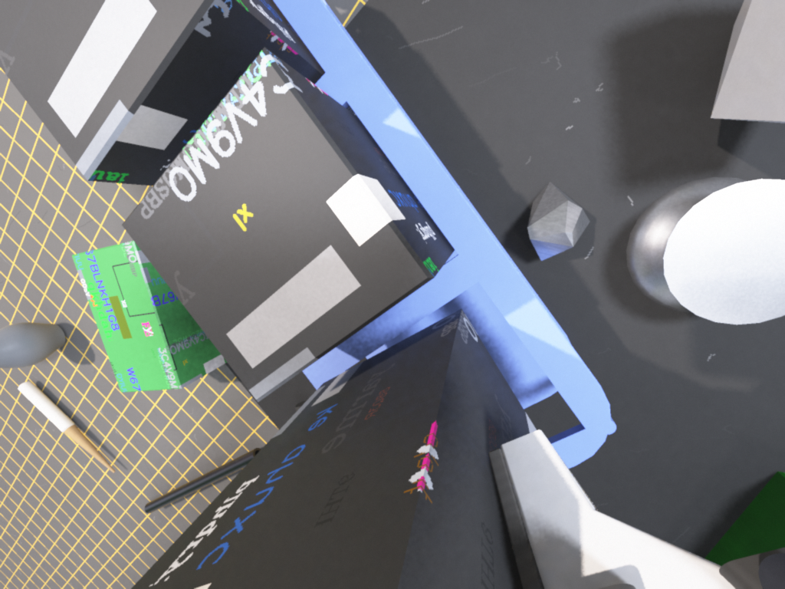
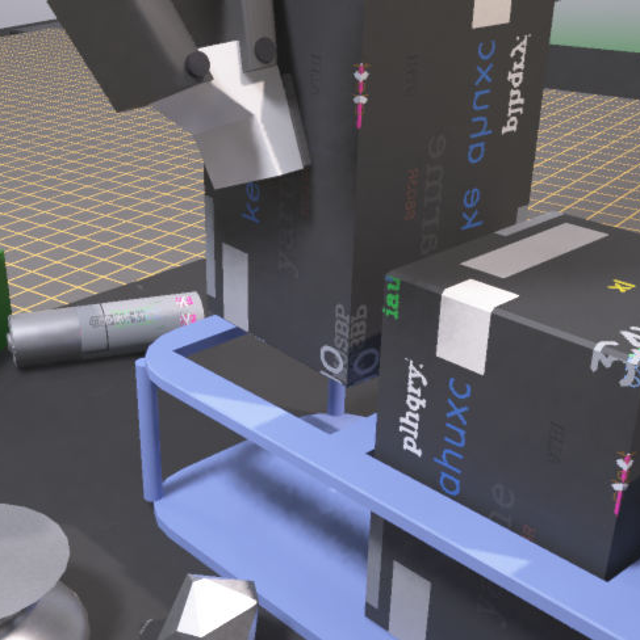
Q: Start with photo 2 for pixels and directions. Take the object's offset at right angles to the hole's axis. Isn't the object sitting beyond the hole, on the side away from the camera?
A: Yes
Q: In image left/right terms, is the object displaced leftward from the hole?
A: No
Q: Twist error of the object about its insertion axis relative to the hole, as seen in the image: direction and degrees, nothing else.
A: clockwise 5°
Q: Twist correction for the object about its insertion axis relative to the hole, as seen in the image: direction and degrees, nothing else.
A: counterclockwise 5°
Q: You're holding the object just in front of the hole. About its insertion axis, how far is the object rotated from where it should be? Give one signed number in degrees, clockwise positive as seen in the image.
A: +5°
